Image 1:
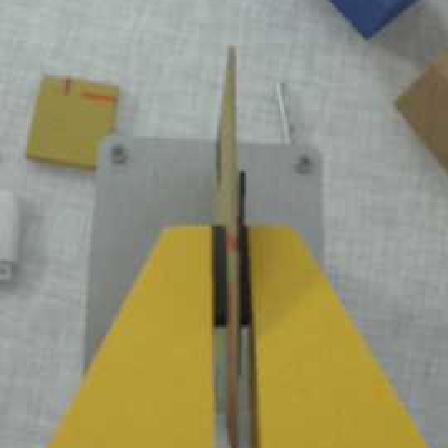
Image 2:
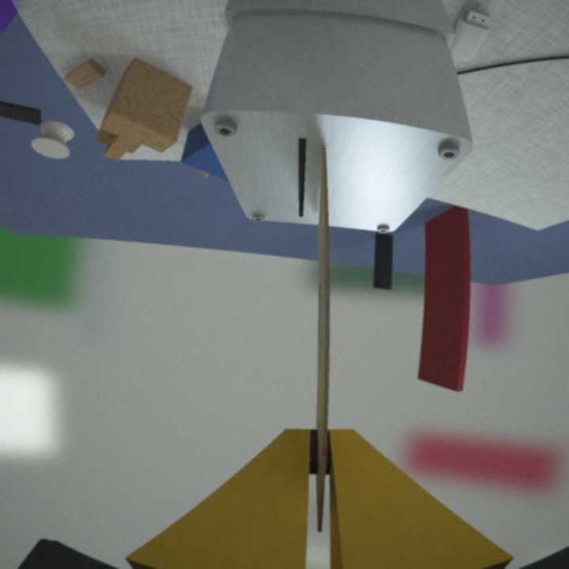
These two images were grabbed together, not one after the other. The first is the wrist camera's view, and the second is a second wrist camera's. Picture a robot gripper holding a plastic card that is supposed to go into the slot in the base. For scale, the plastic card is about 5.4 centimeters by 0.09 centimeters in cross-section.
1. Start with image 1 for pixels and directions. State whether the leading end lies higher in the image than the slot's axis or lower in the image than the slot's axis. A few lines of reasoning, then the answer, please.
Leading end at (216, 261), slot at (239, 272)
Gap along the axis ≈ 2.3 mm
Pushed straight in, it lands at (215, 262)
Its miss has a component of 10.0 px up in the image
Scale that way ≈ 3.78 px/mm
Offset = 10.0 / 3.78 = 2.6 mm
So: Higher

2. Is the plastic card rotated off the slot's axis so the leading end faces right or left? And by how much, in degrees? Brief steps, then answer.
Leading end at (216, 261)
50 mm back along its center line: (223, 254)
If it were straight, that would be at (244, 232)
The difference has a component of 20.9 px left
At about 5.43 px/mm, that's 20.9 / 5.43 = 3.8 mm
Its tail end leans asin(3.8 / 50) = 4° that way, so its leading end points right
So: Right, 4°

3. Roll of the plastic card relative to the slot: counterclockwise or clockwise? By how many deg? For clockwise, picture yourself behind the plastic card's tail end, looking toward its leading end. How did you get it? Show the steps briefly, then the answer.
Across its leading end, its midline runs from (216, 163) to (216, 359)
Matched to the slot, that would run from (220, 163) to (212, 359)
So it's rolled about 2° counterclockwise
So: Counterclockwise, 2°
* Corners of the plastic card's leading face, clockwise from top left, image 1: (214, 163), (217, 163), (218, 359), (215, 359)
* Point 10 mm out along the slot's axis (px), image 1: (245, 268)
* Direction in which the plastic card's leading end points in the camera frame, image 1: [0.00, 0.29, 0.96]
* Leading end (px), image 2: (321, 198)
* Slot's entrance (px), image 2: (301, 187)
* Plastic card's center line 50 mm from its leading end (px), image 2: (321, 364)
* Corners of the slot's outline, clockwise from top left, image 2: (298, 138), (306, 139), (303, 216), (298, 216)
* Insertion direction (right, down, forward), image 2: [0.09, -0.99, 0.12]
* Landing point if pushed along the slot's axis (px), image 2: (321, 192)
